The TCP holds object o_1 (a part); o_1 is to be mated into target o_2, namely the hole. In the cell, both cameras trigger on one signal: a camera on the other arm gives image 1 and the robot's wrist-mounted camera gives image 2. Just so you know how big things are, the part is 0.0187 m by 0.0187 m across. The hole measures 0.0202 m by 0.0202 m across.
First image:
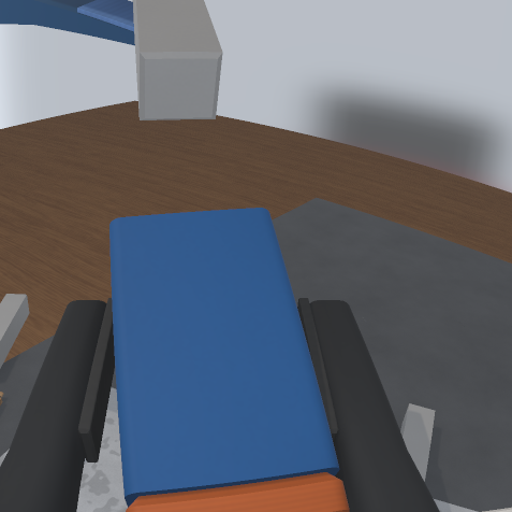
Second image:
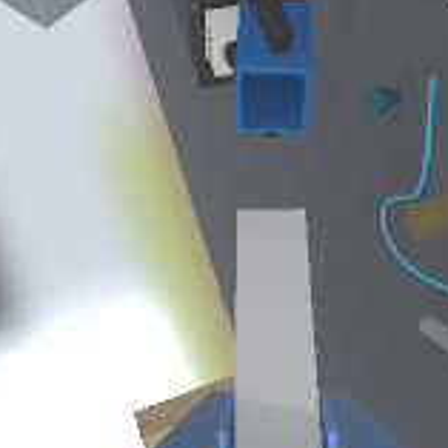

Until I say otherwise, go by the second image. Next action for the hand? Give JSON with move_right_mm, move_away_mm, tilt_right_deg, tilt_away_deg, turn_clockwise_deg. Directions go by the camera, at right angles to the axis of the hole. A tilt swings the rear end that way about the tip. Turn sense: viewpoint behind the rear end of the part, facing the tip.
{"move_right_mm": 0.4, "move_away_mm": -3.9, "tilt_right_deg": -2, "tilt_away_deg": -1, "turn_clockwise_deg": 2}
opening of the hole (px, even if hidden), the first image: x=189, y=263
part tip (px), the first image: x=180, y=89
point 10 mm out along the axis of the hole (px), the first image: x=182, y=219
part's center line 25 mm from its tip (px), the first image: x=171, y=44
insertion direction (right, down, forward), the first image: [0.14, 0.81, -0.57]
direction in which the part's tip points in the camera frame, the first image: [0.13, 0.80, -0.59]
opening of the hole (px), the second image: x=273, y=102
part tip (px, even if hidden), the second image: x=271, y=230
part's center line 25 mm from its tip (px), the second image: x=273, y=299
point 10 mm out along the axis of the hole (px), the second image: x=273, y=122
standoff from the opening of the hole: 52.7 mm
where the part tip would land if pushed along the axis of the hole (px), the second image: x=271, y=112
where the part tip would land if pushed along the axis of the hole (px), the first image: x=212, y=259
